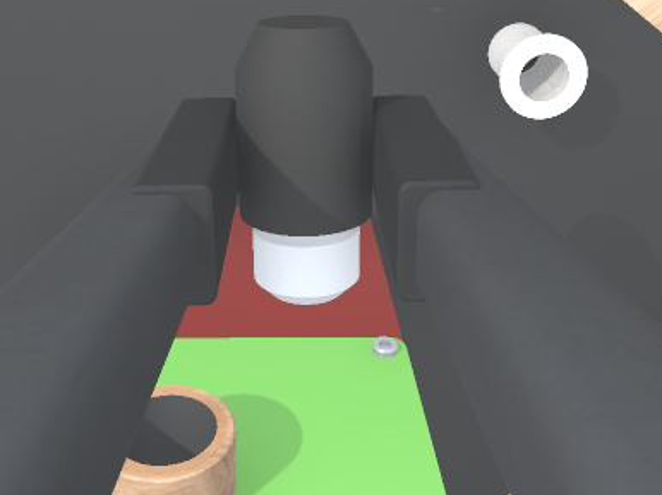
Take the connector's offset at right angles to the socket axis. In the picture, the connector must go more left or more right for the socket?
More left
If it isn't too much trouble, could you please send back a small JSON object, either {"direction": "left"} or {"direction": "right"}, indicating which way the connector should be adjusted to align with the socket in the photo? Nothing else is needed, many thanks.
{"direction": "left"}
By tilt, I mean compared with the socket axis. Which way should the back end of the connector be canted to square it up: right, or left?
It should be canted right.
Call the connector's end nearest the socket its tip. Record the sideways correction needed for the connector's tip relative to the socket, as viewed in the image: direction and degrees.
Left, 2°
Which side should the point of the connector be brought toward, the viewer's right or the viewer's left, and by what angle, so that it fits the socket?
The viewer's left, 2°
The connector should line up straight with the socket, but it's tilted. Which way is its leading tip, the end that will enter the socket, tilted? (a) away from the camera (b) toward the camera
b
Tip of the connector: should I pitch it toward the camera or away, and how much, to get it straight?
Away, 5°
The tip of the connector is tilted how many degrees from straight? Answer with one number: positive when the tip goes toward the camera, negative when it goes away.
+5°
